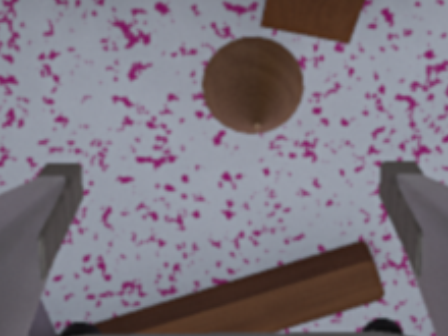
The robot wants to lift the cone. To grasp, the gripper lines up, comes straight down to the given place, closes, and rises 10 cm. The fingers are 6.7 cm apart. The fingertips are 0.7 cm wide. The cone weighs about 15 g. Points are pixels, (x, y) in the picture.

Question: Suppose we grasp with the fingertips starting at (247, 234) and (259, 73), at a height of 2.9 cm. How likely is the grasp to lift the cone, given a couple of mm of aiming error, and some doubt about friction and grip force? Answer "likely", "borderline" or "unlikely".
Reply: likely
